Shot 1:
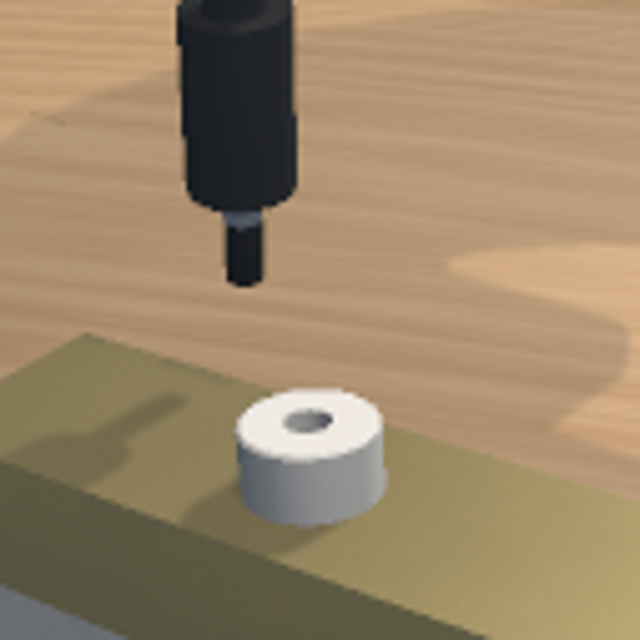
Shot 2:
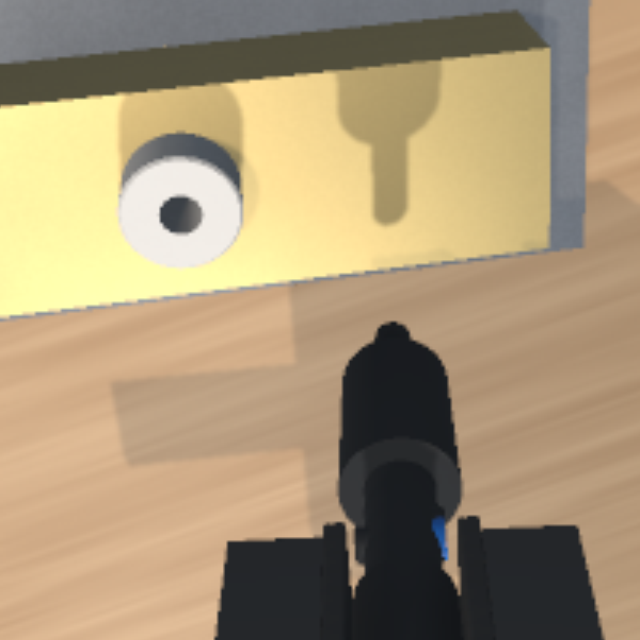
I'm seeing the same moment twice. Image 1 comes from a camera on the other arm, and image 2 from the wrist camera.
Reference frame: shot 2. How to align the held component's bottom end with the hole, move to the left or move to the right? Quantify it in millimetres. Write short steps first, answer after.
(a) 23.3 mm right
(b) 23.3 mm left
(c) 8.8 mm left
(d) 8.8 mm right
Tip at (392, 336), hole at (181, 215)
Gap along the axis ≈ 3.1 mm
Pushed straight in, it lands at (389, 324)
Its miss has a component of 189.9 px to the right
Scale that way ≈ 8.15 px/mm
Offset = 189.9 / 8.15 = 23.3 mm
Answer: b
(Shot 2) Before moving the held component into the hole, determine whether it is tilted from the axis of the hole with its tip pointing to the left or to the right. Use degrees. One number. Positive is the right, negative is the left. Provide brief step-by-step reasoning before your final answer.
Tip at (392, 336)
50 mm back along its center line: (405, 604)
If it were straight, that would be at (478, 638)
The difference has a component of 69.0 px to the left
At about 11.61 px/mm, that's 69.0 / 11.61 = 5.9 mm
Its tail end leans asin(5.9 / 50) = 7° that way, so its tip points to the right
Answer: 7
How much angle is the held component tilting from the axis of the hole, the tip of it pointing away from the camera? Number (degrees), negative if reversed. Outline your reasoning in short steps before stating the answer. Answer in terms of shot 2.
If it were straight, the held component would be seen about 33° from end-on
It's seen about 27° from end-on
Its tail end leans 33 - 27 = 6° nearer to the camera, so its tip points further from the camera
Answer: 6
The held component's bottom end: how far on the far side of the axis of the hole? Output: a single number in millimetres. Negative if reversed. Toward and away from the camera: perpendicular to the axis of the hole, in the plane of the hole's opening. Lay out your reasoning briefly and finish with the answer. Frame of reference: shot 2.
Shot 2: tip at (392, 336), hole at (181, 215)
Shot 1: tip at (245, 277), hole at (308, 421)
Let g be the gap along the axis, d the offset away from shot 2's camera, and s the offset to the right in shot 2
s ≈ 23.3 mm
In shot 2 it looks 14.3 mm out along the axis: 0.43 g + 0.88 d - 0.18 s = 14.3
In shot 1 it looks 16.6 mm out along the axis: 0.88 g + 0.36 d + 0.3 s = 16.6
Solving: g = 2.9 mm, d = 19.6 mm
Answer: 19.6
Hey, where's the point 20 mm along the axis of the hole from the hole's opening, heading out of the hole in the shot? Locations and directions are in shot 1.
(295, 237)
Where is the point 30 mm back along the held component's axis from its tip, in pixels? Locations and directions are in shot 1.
(235, 37)
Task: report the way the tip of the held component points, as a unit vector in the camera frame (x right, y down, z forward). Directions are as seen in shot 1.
[-0.05, 0.76, 0.65]
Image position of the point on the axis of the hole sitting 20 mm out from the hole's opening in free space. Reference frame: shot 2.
(178, 299)
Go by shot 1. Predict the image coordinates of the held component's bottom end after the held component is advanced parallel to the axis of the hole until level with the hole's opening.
(247, 302)
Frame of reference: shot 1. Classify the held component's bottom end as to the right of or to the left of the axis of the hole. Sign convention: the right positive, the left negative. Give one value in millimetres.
-5.4
